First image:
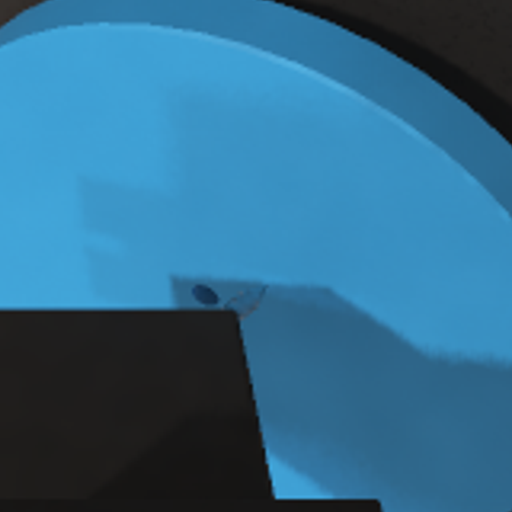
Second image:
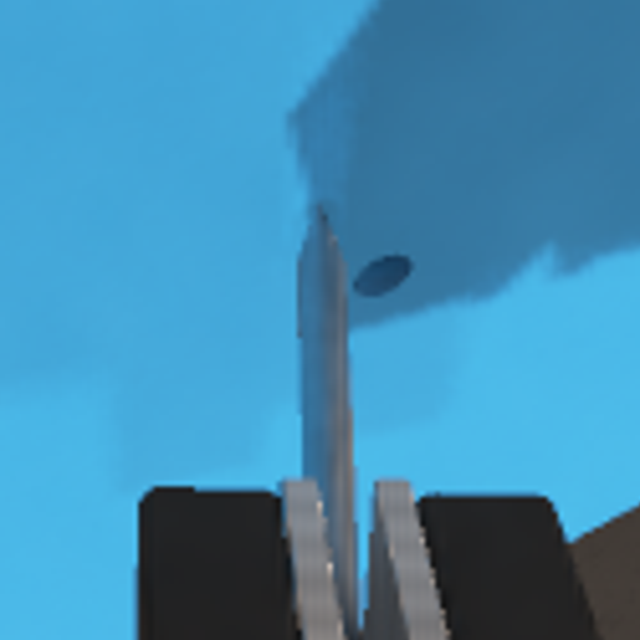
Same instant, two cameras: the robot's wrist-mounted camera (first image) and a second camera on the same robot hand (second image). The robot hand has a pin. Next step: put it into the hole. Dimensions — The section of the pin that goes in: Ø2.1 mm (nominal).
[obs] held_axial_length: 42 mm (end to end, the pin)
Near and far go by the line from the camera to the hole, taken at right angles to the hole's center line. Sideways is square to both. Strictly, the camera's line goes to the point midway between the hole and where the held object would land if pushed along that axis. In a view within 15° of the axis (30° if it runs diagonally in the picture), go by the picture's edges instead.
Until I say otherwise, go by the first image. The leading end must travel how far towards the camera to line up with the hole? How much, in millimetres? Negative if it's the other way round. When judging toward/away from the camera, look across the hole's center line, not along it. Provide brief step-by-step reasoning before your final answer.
The first image: leading end at [265, 286], hole at [205, 295]
The second image: leading end at [318, 205], hole at [382, 276]
Let g be the gap along the axis, d the offset away from the first image's camera, and s the offset to the right in the first image
s ≈ 4.6 mm
In the first image it looks -3.6 mm out along the axis: 0.81 g + 0.59 d - 0.01 s = -3.6
In the second image it looks -1.0 mm across the axis (right is positive): 0.68 d + 0.73 s = -1.0
Solving: g = 0.3 mm, d = -6.4 mm
So: -6.4
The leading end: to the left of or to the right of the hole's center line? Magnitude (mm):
right, 4.6 mm
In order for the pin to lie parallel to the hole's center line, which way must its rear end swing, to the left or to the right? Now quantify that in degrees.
right, 13 degrees
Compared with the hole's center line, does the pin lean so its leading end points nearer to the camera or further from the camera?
further
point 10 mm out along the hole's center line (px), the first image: [162, 369]
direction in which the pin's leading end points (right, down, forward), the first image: [0.58, -0.39, 0.72]
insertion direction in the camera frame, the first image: [0.46, -0.70, 0.55]
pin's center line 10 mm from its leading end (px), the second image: [326, 401]
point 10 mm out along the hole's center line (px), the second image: [474, 443]
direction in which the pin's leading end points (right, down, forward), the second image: [0.03, -0.84, 0.54]
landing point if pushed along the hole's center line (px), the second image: [316, 201]
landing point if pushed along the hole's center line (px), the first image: [266, 284]
